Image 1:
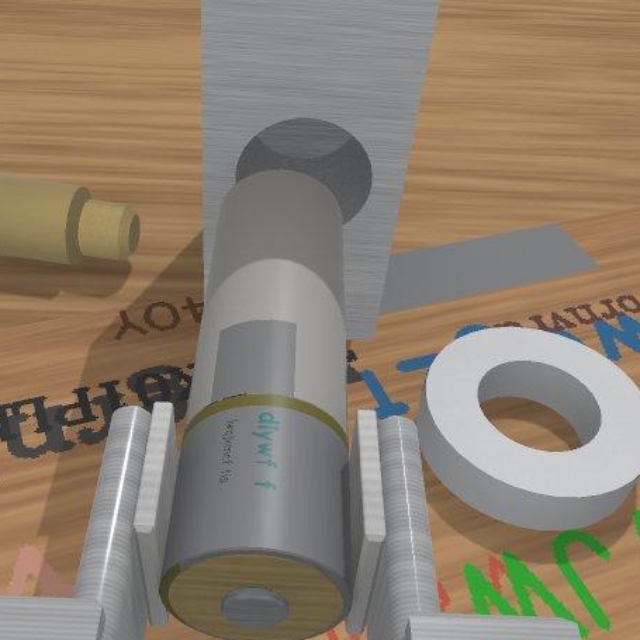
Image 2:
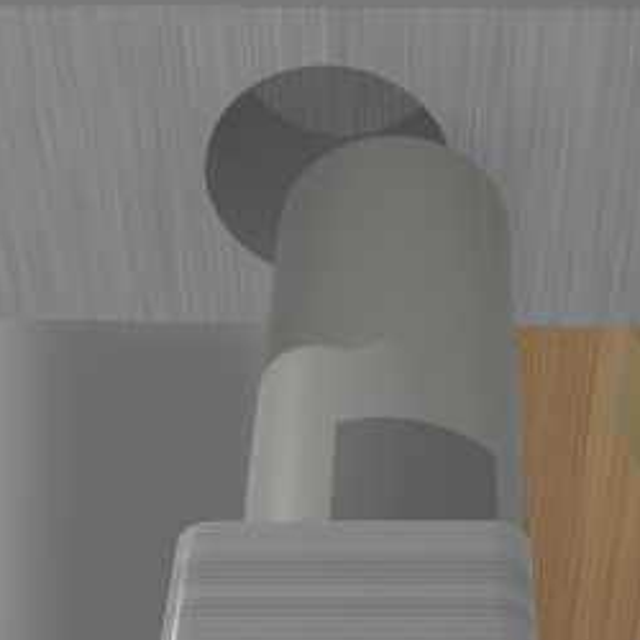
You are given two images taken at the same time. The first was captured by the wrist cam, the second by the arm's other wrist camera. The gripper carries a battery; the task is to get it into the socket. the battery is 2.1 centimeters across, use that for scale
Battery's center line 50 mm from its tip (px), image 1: (264, 456)
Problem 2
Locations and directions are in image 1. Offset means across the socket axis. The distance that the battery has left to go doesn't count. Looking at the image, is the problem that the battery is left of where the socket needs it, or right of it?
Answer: It's left of it.
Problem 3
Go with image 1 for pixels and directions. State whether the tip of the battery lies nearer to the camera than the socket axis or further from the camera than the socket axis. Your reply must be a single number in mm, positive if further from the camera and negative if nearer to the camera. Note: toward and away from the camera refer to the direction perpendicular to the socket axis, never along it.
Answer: 6.0
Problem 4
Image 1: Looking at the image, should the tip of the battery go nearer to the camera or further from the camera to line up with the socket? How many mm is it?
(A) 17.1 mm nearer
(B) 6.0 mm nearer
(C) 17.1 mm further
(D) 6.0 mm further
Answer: B
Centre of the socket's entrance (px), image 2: (329, 178)
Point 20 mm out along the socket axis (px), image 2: (316, 315)
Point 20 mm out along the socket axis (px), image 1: (302, 254)
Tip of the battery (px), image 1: (280, 222)
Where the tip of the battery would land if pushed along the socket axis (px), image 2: (395, 210)
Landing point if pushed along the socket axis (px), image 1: (280, 209)
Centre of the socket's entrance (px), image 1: (303, 180)
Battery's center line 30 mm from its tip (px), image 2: (387, 463)
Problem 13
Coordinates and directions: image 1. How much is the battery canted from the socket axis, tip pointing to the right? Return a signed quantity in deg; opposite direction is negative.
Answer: 1
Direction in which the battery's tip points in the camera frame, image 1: [0.05, -0.71, 0.70]
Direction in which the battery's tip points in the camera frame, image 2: [0.03, -0.73, 0.69]
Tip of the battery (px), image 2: (394, 233)
